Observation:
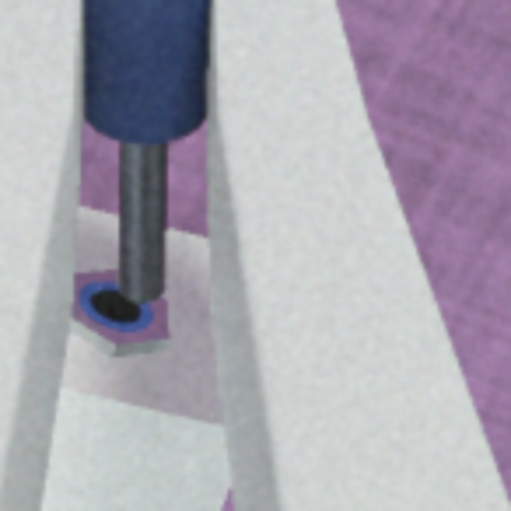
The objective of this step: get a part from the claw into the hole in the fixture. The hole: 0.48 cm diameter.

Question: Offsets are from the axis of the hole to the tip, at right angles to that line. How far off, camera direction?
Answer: 8.8 mm too close to the camera.
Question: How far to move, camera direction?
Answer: 8.8 mm away from the camera.
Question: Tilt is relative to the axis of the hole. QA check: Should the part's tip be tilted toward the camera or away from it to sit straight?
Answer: The tip should be tilted 6° toward the camera.
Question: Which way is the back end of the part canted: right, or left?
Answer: It's canted left.
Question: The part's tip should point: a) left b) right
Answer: a
